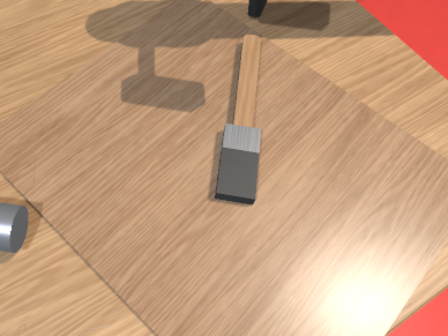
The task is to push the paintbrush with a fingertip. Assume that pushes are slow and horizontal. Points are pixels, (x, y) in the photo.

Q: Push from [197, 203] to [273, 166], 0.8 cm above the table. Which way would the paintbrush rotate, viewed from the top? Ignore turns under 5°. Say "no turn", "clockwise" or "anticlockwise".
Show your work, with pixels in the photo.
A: In the photo, it goes mostly right.
The center of mass is at [242, 121].
The push's line passes below the center of mass.
Pushing right, below the center of mass, turns it counterclockwise.
Answer: anticlockwise
